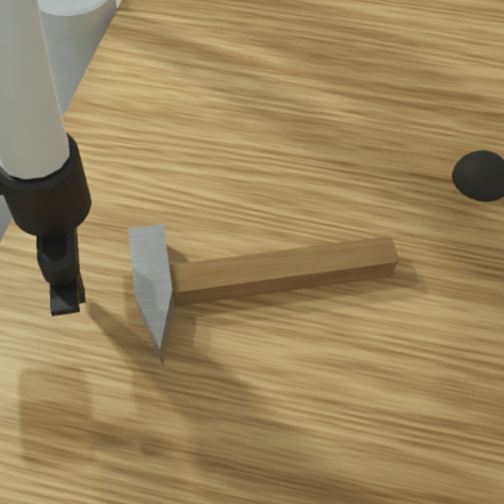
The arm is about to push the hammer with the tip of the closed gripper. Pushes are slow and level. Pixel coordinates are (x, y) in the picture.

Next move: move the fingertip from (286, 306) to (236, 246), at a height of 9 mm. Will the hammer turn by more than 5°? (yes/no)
yes
